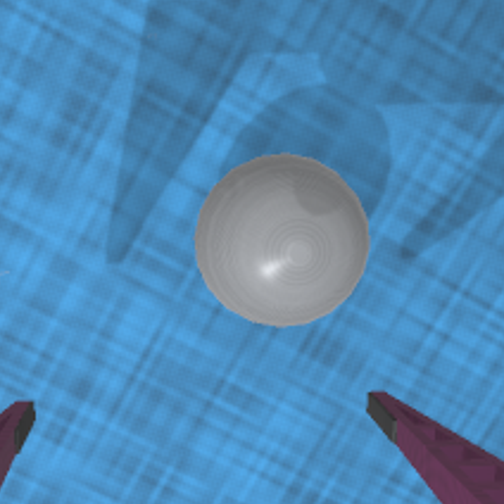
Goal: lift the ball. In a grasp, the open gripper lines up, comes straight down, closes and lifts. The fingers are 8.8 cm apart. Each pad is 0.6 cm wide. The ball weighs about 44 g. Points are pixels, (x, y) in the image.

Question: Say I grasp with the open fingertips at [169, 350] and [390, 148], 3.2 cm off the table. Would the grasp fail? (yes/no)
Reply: no
